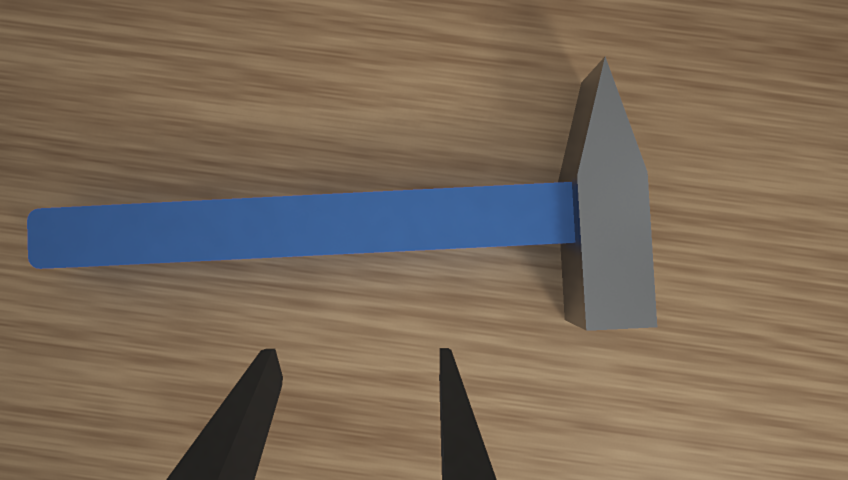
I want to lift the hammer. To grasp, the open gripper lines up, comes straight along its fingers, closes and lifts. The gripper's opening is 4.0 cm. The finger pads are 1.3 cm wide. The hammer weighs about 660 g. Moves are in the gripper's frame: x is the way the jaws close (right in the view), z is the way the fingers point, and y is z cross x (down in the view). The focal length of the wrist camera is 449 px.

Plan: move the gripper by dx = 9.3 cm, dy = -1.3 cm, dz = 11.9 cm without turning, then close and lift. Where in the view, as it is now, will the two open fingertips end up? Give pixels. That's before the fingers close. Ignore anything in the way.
[549, 139] and [638, 139]

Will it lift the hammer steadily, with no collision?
Yes
